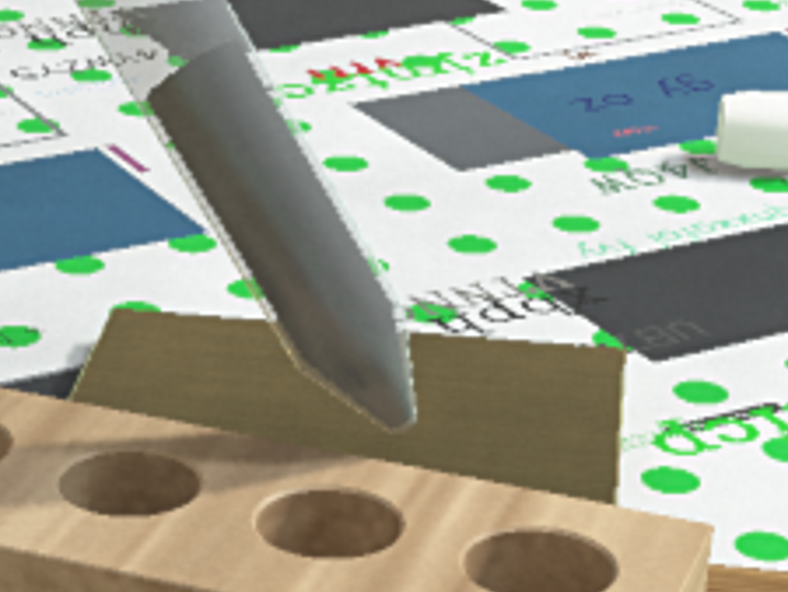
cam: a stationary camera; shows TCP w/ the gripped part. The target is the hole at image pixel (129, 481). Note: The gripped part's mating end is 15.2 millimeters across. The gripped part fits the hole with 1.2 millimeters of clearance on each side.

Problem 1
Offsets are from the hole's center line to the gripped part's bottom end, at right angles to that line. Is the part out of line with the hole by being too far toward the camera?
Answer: No

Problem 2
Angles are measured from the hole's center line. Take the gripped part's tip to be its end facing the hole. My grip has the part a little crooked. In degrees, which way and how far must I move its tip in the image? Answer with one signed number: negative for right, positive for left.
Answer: 32°

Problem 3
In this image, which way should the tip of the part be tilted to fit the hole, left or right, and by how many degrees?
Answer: Left, 32 degrees

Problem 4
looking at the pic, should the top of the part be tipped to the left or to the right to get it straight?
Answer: right

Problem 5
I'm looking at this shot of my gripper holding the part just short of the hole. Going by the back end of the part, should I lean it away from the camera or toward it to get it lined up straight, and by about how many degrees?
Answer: Toward the camera, 7°

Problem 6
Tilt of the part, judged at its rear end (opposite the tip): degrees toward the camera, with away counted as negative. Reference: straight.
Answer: -7°

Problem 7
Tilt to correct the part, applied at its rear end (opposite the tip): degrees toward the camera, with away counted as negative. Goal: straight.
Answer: 7°

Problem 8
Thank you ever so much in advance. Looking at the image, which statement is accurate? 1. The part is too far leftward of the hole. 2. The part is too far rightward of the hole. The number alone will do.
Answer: 2

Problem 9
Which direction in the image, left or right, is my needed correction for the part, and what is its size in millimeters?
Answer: Left, 33.8 mm
